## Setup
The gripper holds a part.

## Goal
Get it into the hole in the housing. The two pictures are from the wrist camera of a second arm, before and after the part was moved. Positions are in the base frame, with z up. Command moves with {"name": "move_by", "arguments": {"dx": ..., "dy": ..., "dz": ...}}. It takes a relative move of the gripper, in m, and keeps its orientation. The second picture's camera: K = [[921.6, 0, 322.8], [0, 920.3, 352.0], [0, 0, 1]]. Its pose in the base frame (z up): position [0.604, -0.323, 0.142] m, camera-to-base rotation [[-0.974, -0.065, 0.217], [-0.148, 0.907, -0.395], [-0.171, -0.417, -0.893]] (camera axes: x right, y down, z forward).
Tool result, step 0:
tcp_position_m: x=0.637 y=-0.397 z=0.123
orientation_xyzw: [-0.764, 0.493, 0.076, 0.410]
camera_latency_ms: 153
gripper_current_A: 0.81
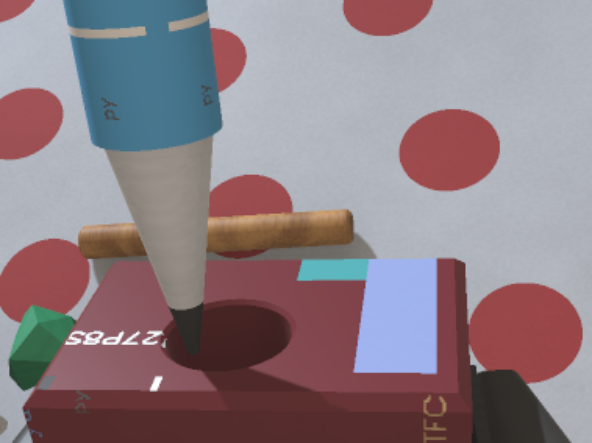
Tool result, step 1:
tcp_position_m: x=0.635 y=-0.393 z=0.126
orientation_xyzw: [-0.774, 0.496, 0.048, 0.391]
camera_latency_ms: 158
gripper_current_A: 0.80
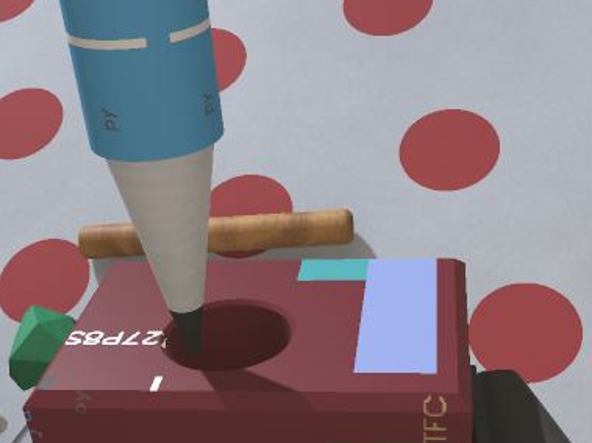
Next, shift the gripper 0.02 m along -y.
{"name": "move_by", "arguments": {"dx": 0.000, "dy": -0.020, "dz": 0.000}}

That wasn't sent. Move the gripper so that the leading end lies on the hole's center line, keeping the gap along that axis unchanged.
{"name": "move_by", "arguments": {"dx": -0.002, "dy": -0.003, "dz": -0.002}}
